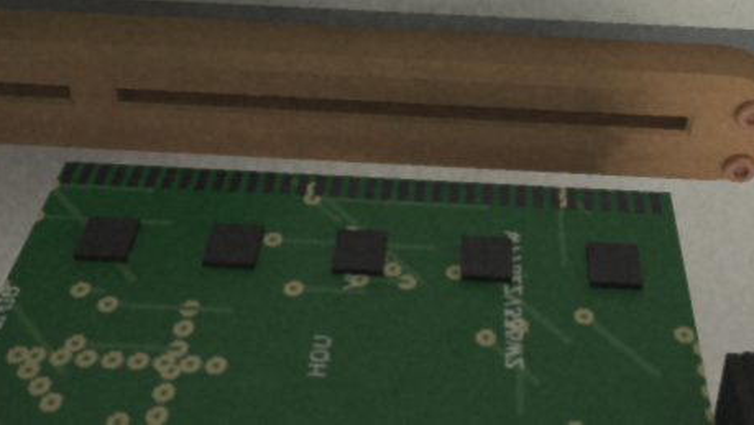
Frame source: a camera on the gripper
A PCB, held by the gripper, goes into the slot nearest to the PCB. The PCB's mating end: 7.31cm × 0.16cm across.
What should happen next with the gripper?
Move the PCB 3 mm right and 2 mm closer to the camera. Then push it straight in.
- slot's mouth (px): (400, 111)
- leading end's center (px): (367, 180)
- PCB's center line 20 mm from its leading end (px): (347, 310)
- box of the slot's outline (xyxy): [121, 91, 681, 132]
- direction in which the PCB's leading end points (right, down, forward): [0.04, -0.53, 0.85]
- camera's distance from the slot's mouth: 14.0 cm
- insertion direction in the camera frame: [0.04, -0.53, 0.85]
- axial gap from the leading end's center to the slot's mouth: 11 mm
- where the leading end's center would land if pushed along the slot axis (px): (375, 123)
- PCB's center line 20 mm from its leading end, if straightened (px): (347, 310)
